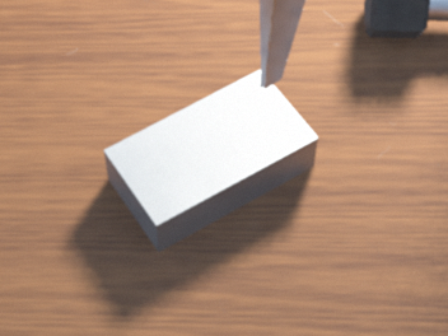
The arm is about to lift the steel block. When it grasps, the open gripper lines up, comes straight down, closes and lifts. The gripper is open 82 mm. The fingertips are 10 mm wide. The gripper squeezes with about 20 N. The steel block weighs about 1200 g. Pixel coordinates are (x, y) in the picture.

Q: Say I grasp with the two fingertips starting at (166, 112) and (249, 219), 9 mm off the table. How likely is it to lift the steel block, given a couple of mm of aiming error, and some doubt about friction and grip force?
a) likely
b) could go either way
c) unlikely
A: a
